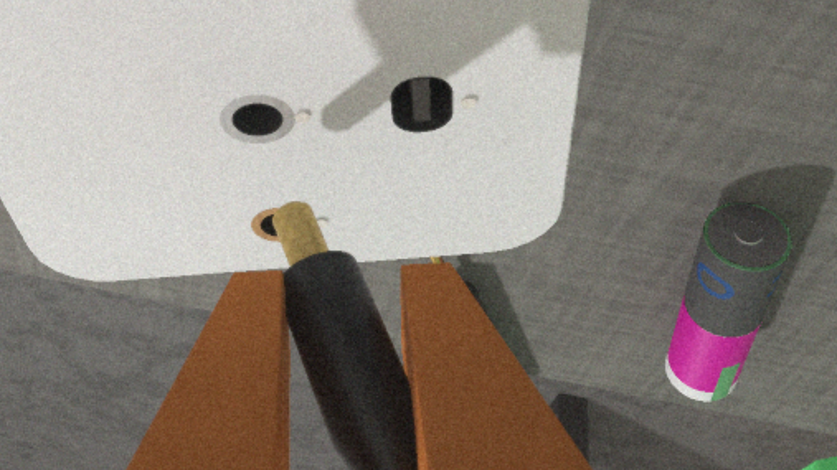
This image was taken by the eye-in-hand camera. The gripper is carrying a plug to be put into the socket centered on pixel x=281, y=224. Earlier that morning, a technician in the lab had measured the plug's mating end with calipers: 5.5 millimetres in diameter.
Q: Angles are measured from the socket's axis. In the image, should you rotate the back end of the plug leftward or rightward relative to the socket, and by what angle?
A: Leftward, 17°
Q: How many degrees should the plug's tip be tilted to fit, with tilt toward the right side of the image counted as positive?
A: 17°
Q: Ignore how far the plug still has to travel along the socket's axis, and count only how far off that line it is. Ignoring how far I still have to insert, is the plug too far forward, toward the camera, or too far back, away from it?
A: It's too far forward.
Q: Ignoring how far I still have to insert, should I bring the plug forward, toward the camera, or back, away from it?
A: I should bring it back.
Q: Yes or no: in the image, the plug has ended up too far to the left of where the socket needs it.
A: No
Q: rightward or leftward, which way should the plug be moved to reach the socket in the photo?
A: leftward
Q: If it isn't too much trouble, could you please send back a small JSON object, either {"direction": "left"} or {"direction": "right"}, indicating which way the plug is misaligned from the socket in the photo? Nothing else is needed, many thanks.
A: {"direction": "right"}
